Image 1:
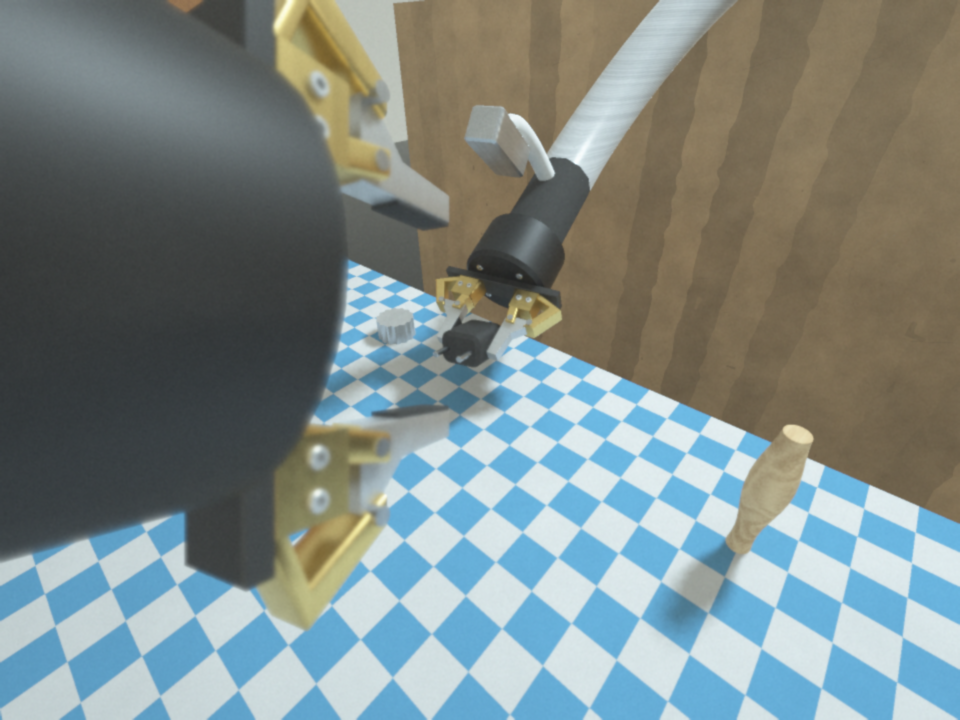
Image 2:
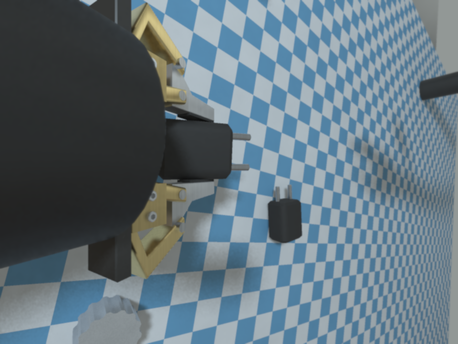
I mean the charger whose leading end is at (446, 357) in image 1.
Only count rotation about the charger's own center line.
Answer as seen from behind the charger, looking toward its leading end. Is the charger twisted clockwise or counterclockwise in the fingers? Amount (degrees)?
6 degrees clockwise
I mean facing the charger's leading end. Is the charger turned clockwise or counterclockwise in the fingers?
counterclockwise
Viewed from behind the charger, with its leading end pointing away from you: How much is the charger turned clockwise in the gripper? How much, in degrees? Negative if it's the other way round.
6
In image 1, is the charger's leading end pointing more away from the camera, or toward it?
toward
